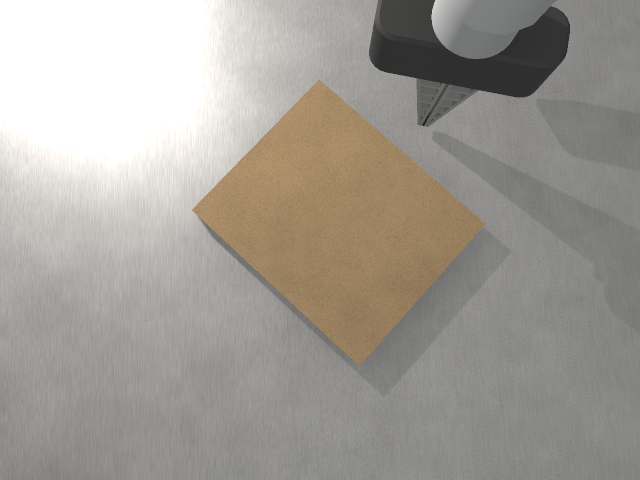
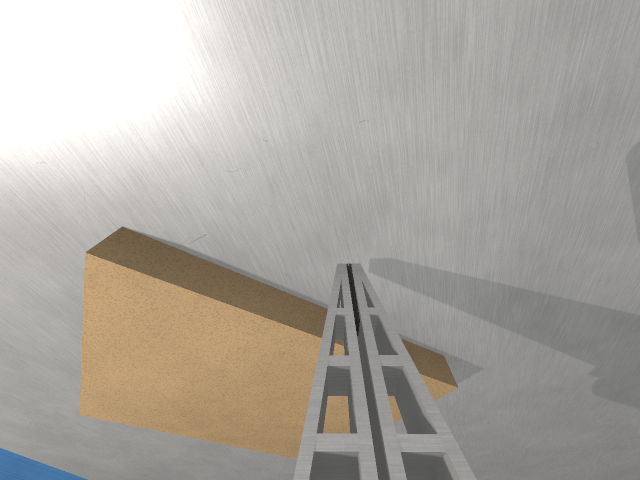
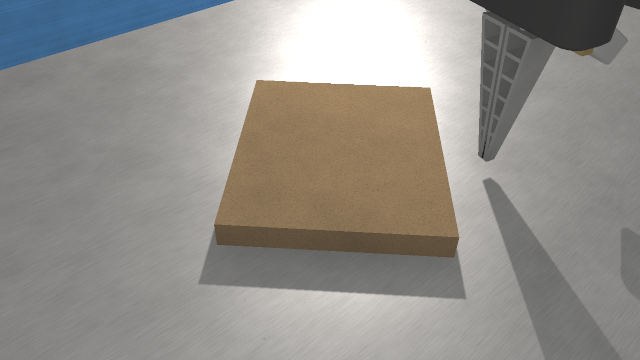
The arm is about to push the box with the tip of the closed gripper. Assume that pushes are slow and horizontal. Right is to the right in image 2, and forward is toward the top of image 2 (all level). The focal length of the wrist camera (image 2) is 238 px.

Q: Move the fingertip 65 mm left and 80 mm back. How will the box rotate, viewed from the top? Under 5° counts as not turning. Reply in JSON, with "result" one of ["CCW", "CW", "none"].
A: {"result": "CCW"}

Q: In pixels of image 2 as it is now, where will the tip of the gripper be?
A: (237, 367)

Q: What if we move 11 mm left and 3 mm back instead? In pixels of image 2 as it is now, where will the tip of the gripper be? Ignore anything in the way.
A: (323, 275)

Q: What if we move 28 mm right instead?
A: (411, 271)
